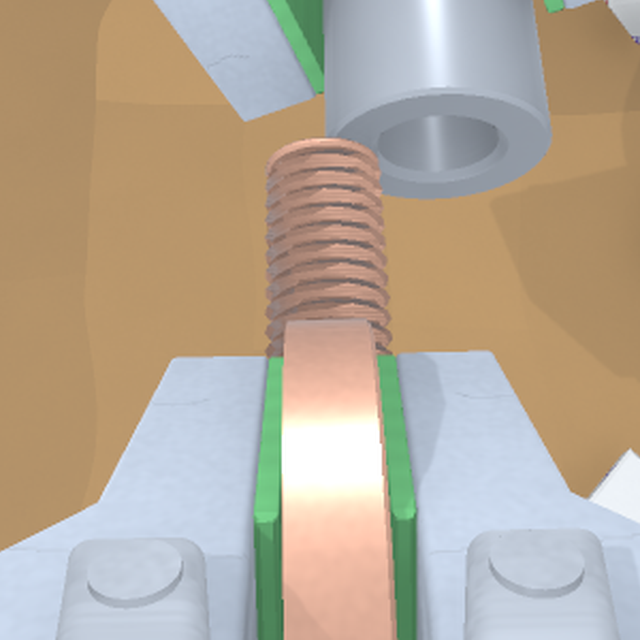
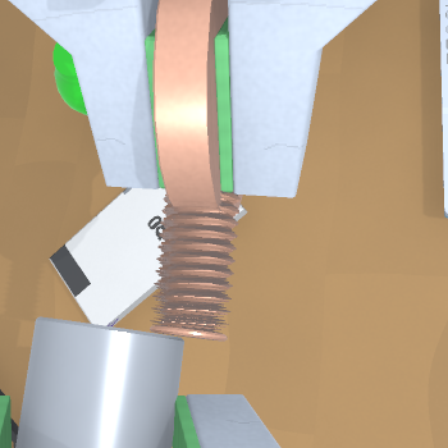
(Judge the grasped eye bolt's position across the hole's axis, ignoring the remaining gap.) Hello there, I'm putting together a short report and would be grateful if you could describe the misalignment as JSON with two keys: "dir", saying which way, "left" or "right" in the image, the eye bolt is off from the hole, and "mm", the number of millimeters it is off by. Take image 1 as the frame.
{"dir": "left", "mm": 9.9}

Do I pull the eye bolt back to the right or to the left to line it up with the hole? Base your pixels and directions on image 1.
right

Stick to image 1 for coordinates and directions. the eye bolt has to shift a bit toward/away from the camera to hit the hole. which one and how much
toward, 0.9 mm

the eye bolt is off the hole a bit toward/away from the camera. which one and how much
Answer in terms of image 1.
away, 0.9 mm
